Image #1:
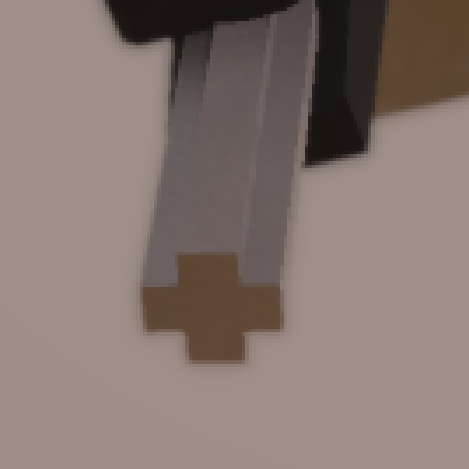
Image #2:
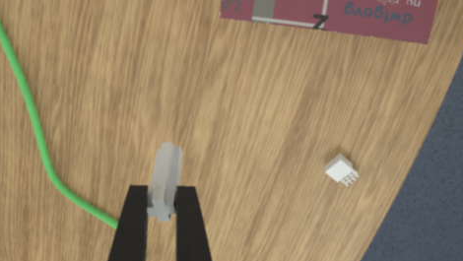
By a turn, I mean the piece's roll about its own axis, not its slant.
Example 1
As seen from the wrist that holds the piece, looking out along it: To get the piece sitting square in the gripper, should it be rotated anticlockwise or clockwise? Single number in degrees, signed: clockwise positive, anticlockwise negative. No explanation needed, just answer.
15
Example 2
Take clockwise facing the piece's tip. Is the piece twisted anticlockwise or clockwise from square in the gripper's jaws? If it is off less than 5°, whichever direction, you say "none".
clockwise
